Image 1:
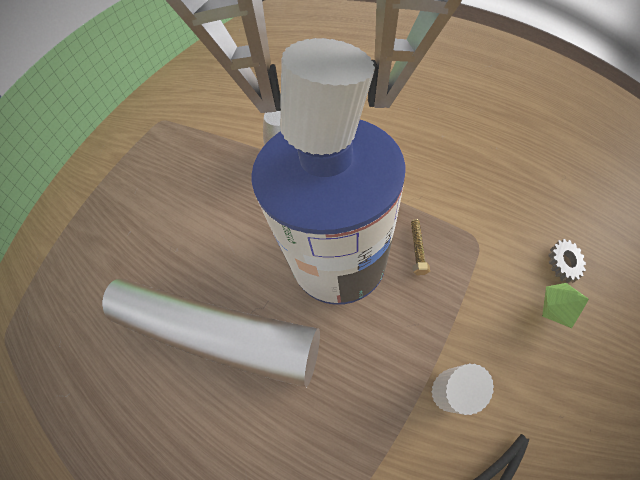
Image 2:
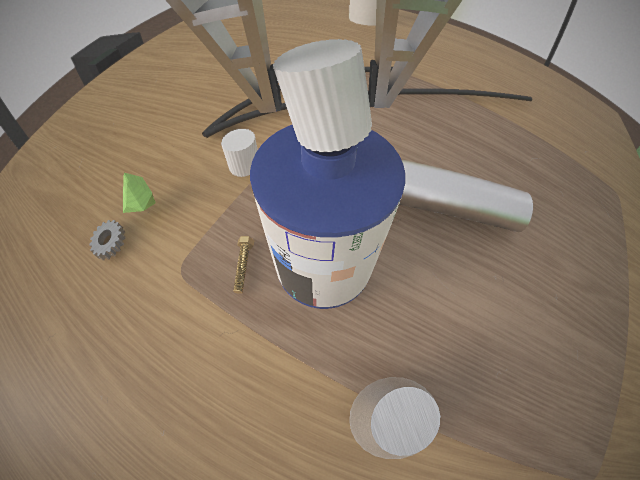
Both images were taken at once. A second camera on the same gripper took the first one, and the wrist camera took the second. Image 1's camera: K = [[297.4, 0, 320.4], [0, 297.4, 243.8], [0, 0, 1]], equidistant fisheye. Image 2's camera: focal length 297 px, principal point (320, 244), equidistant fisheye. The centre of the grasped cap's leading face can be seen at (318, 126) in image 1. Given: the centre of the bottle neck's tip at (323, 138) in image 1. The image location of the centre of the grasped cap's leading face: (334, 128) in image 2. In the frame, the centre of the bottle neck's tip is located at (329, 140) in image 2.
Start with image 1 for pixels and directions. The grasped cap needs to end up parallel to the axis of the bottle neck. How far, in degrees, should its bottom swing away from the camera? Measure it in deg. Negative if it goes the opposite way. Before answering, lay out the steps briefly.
Bottom at (318, 126)
20 mm back along its center line: (325, 78)
If it were straight, that would be at (310, 75)
The difference has a component of 3.5 px toward the camera
At about 1.65 px/mm, that's 3.5 / 1.65 = 2.1 mm
Its back end leans asin(2.1 / 20) = 6° that way, so its bottom points away from the camera
Answer: -6

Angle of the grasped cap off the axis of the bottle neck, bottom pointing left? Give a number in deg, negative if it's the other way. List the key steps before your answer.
Bottom at (318, 126)
20 mm back along its center line: (325, 78)
If it were straight, that would be at (310, 75)
The difference has a component of 14.7 px right
At about 3.52 px/mm, that's 14.7 / 3.52 = 4.2 mm
Its back end leans asin(4.2 / 20) = 12° that way, so its bottom points left
Answer: +12

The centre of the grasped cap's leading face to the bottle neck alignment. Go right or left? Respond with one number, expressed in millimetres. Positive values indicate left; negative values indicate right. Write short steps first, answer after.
Bottom at (318, 126), bottle neck at (323, 138)
Gap along the axis ≈ 5.4 mm
Pushed straight on, it lands at (319, 138)
Its miss has a component of 4.0 px left
Scale that way ≈ 2.91 px/mm
Offset = 4.0 / 2.91 = 1.4 mm
Answer: -1.4
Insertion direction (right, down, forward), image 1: [0.10, 0.47, 0.88]
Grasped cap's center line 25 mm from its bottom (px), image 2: (317, 59)
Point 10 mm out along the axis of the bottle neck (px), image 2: (330, 117)
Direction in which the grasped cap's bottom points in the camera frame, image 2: [0.21, 0.55, 0.81]
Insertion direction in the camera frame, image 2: [-0.01, 0.48, 0.88]
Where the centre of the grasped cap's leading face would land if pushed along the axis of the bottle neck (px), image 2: (333, 140)
